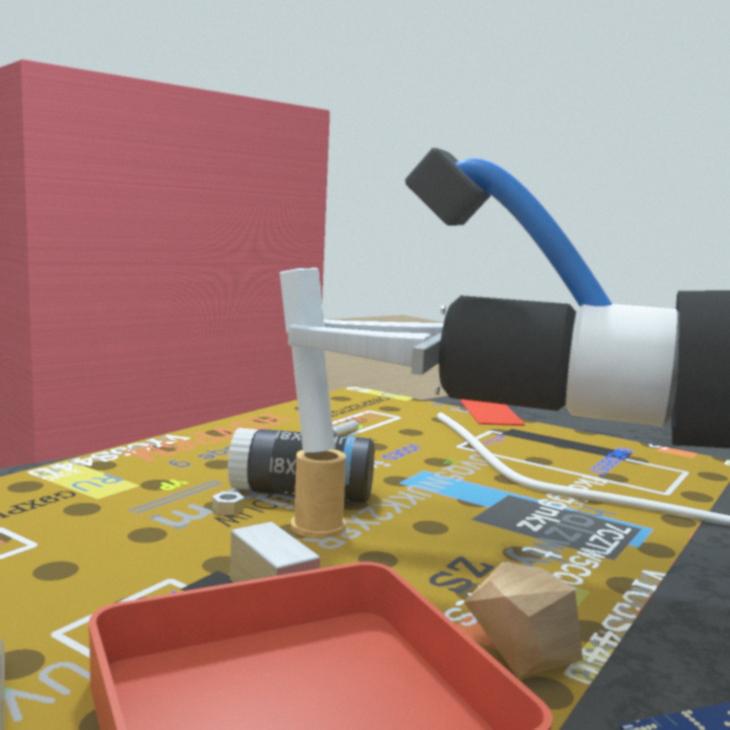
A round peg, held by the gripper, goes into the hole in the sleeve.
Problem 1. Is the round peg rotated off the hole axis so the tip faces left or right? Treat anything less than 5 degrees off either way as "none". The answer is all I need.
right
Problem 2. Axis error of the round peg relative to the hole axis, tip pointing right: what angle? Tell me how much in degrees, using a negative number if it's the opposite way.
9
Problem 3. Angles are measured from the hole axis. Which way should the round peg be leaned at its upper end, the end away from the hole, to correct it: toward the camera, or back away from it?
Toward the camera
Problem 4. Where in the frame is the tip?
x=319, y=449
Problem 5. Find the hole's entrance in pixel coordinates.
x=321, y=455
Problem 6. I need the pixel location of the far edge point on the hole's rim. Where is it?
x=321, y=450
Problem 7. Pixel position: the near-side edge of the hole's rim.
x=321, y=460
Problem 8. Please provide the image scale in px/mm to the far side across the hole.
0.5
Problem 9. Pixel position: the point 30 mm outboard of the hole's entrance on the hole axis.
x=323, y=403
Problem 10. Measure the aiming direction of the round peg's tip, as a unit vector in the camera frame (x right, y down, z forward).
[0.11, 0.99, 0.01]
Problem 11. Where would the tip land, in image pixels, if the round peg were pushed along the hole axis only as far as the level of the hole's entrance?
x=319, y=453
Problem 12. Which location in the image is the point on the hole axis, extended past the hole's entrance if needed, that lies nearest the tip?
x=321, y=451
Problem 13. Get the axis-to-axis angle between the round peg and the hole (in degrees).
14 degrees
